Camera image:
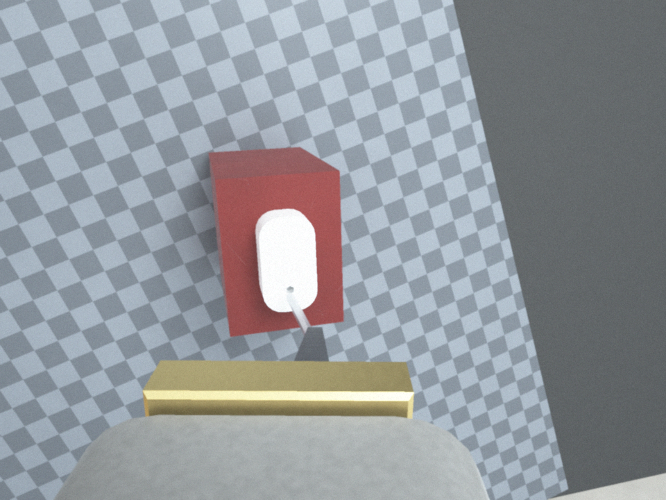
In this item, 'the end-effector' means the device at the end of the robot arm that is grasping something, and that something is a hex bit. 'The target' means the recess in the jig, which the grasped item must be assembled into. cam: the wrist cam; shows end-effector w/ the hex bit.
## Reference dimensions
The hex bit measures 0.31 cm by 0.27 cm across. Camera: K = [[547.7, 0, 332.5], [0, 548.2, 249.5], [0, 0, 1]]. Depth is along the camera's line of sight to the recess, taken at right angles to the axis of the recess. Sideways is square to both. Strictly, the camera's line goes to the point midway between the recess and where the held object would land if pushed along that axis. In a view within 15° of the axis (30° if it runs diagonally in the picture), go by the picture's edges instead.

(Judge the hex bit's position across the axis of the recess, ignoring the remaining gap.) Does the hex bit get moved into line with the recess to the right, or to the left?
right

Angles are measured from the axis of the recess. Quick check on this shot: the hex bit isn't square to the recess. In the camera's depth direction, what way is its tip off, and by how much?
Away from the camera, 3°
